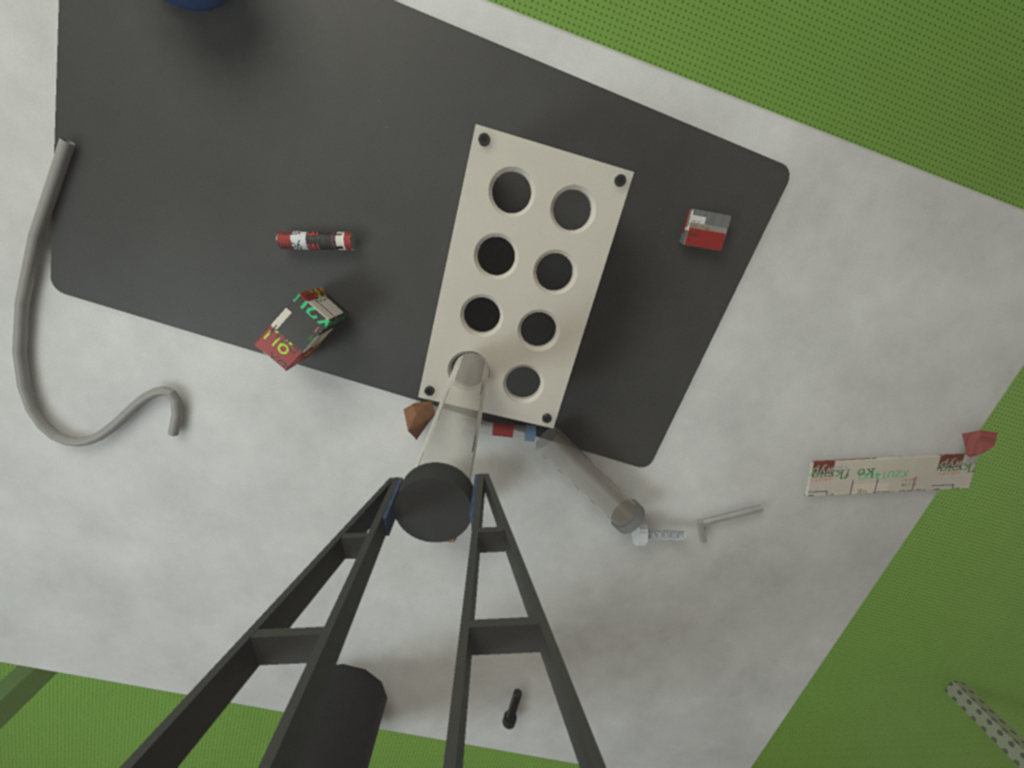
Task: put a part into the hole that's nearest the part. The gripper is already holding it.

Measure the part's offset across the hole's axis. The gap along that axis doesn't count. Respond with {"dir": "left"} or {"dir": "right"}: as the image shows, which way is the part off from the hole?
{"dir": "right"}

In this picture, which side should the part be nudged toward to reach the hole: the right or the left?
It should be nudged toward the left.

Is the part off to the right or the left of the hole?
It's off to the right.

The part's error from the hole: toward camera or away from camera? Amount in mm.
Toward camera, 1.8 mm.

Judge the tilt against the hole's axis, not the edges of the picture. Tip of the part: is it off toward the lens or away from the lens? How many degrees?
Toward the lens, 3.5°
